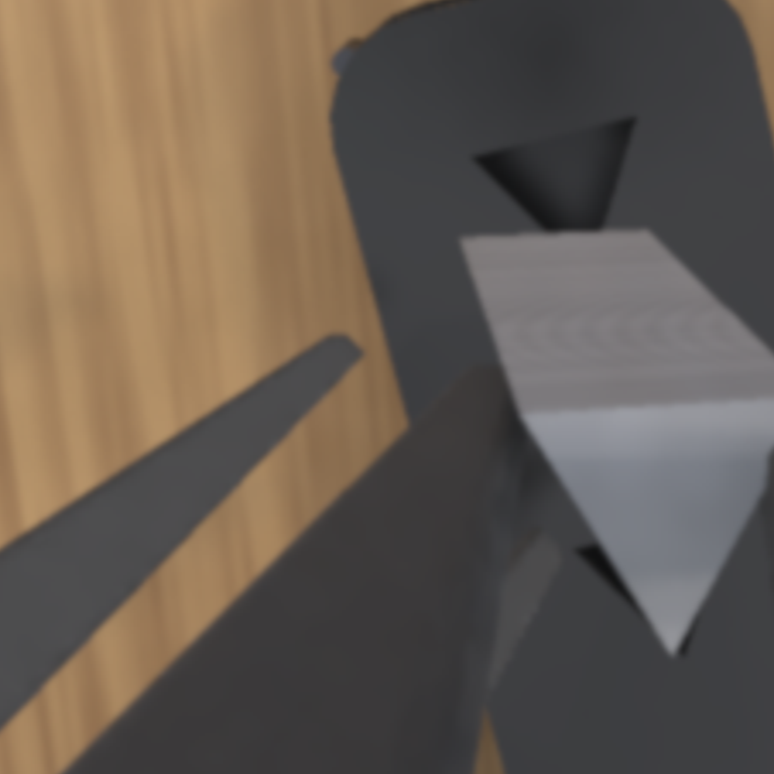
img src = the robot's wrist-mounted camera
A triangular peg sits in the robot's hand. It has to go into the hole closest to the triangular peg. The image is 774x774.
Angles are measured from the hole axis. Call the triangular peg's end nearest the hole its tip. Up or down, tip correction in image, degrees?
Up 4°
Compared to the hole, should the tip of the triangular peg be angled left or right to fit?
Right.
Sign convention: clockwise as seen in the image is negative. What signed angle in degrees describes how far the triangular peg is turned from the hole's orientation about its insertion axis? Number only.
-13
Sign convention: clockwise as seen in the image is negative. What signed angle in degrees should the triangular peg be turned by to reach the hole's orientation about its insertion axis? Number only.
13
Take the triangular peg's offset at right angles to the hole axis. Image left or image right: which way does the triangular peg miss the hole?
Image left
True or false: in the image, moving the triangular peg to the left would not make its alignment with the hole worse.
False
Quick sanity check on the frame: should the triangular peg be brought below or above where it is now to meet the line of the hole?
Below
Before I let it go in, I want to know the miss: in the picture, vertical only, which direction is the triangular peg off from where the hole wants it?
Up
